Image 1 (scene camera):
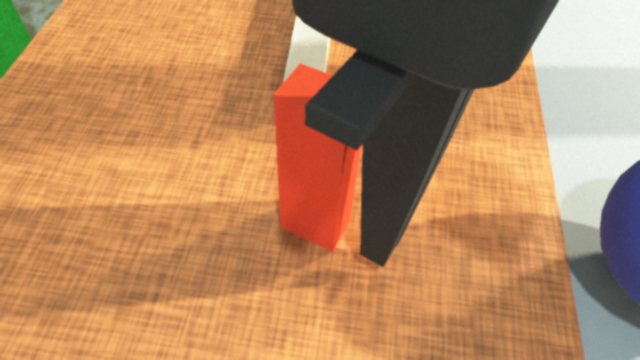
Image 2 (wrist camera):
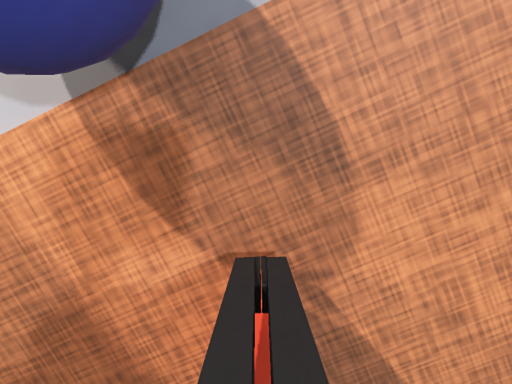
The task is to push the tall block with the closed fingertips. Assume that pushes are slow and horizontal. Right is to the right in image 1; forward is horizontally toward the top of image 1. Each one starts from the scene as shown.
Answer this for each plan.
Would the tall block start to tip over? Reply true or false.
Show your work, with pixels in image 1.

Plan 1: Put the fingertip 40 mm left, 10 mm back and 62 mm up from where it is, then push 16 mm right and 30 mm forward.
Center of mass: [318, 169]
Path: [273, 168] to [327, 97]
The push is 73 mm up, and the edge of the base is 9 mm past the center of mass.
Tipping takes table friction over about 0.1, and most tables have more.
Answer: true

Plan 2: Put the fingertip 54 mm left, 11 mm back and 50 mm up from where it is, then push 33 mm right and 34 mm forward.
Center of mass: [318, 169]
Path: [231, 194] to [336, 118]
The push is 61 mm up, and the edge of the base is 9 mm past the center of mass.
Tipping takes table friction over about 0.1, and most tables have more.
Answer: true
